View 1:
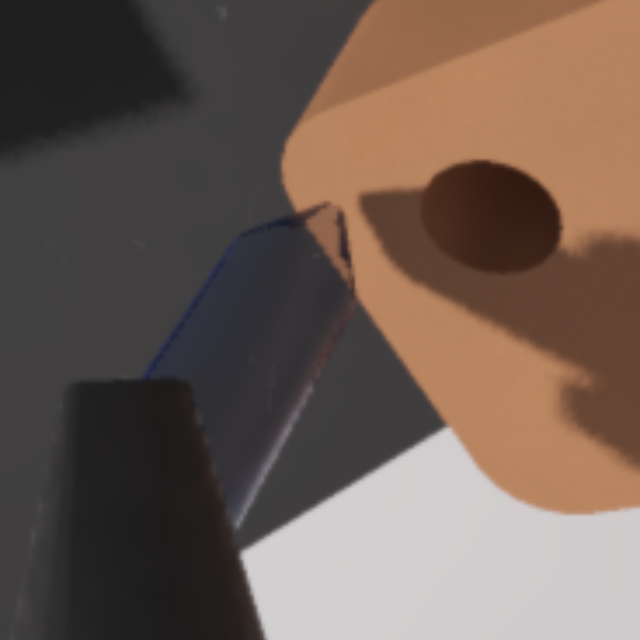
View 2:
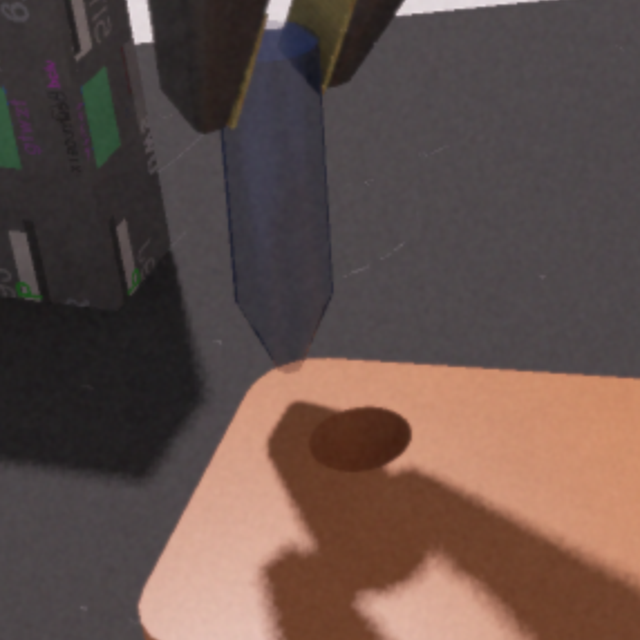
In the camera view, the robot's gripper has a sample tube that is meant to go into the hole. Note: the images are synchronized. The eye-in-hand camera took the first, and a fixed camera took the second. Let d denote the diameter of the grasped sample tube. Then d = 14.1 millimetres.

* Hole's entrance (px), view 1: [489, 218]
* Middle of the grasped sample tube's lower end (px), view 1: [329, 216]
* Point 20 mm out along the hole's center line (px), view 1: [436, 344]
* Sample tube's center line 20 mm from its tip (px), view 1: [262, 327]
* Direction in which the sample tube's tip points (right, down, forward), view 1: [0.44, -0.59, 0.68]
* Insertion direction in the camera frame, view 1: [0.44, -0.65, 0.63]
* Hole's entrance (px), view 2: [360, 438]
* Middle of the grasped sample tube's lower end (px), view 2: [289, 366]
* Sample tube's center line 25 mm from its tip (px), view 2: [278, 218]
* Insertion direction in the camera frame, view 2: [0.03, 0.87, 0.50]
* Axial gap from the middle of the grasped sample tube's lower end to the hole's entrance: 5 mm
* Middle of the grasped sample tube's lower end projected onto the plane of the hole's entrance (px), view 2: [293, 394]
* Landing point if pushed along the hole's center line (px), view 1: [345, 187]
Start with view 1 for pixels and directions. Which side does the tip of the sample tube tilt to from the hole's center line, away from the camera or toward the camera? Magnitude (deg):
Away, 4°
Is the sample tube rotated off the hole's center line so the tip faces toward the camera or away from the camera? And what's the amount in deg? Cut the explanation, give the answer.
Away, 4°
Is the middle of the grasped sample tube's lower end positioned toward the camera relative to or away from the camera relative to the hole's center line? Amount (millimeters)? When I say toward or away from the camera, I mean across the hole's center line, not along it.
Away, 4 mm
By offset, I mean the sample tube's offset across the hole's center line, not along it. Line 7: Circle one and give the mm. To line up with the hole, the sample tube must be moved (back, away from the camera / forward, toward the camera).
Forward, toward the camera, 4 mm
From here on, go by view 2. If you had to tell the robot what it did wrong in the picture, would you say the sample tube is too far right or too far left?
I'd say it's too far left.
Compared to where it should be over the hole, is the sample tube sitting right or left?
left
